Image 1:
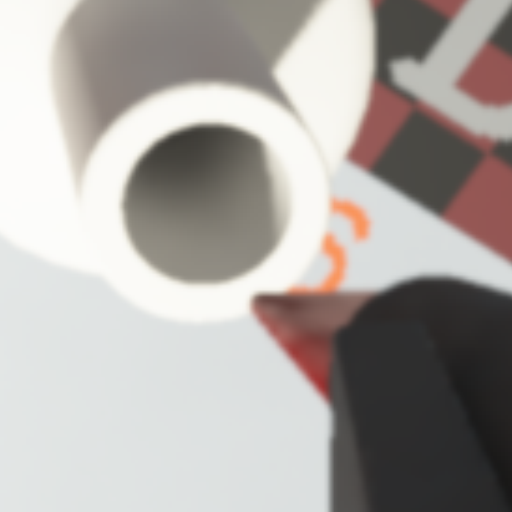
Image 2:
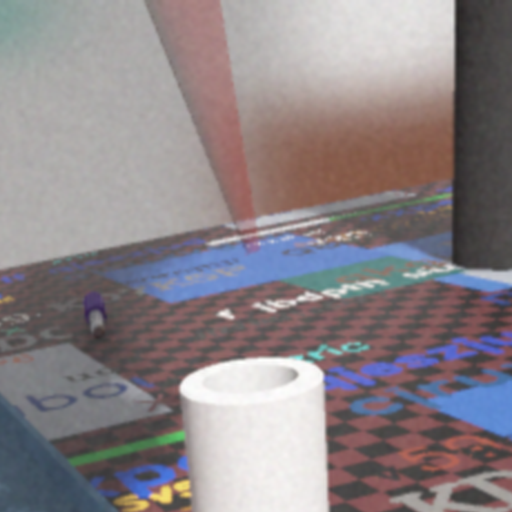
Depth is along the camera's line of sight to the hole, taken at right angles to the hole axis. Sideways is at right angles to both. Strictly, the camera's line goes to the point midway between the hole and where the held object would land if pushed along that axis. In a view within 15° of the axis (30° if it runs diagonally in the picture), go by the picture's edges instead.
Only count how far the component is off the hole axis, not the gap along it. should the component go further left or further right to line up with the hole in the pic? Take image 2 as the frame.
further left
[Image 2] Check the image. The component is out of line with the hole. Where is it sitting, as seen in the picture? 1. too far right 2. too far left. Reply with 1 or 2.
1
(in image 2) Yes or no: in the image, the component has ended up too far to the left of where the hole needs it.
No
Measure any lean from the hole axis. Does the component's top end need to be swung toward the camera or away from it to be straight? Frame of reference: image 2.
The top end needs to be swung toward the camera.
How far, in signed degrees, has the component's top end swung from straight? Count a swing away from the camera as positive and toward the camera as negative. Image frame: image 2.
+12°
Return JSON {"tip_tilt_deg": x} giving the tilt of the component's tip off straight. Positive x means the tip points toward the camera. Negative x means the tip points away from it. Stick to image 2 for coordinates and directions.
{"tip_tilt_deg": 12}
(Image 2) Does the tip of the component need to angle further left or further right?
Further left
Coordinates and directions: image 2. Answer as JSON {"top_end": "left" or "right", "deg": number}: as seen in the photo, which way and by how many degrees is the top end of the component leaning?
{"top_end": "left", "deg": 12}
